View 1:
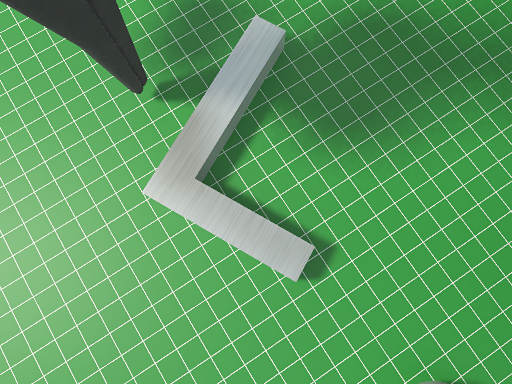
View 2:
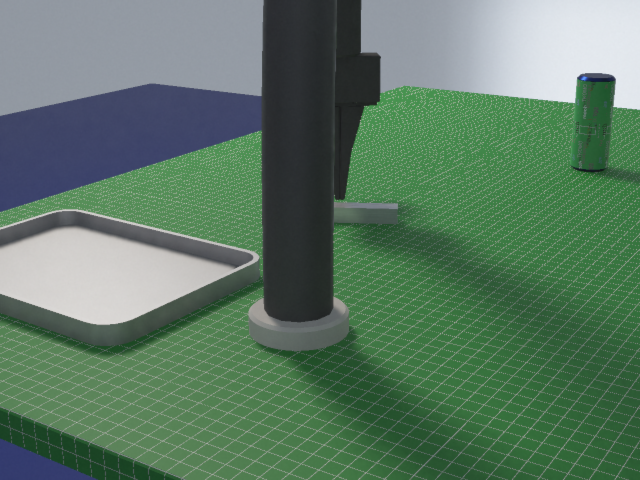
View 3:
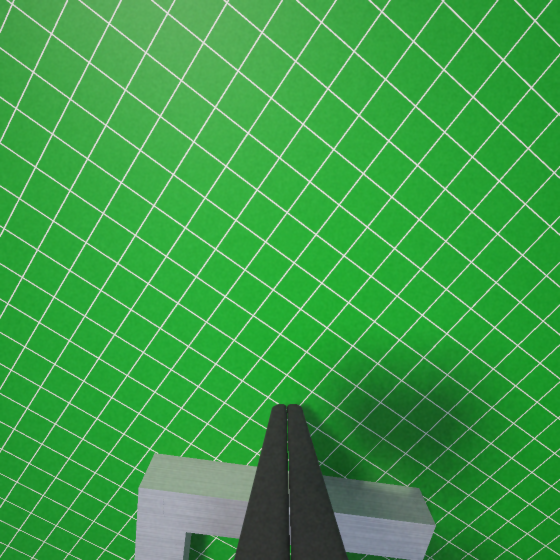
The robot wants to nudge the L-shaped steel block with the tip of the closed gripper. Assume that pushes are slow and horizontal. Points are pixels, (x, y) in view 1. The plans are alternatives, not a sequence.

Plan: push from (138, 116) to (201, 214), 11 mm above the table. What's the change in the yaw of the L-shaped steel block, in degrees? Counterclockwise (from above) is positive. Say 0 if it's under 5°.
24

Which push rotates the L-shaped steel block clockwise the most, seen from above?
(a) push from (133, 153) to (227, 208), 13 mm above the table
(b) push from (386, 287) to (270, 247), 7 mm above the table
(b)

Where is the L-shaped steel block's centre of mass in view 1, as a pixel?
(228, 155)
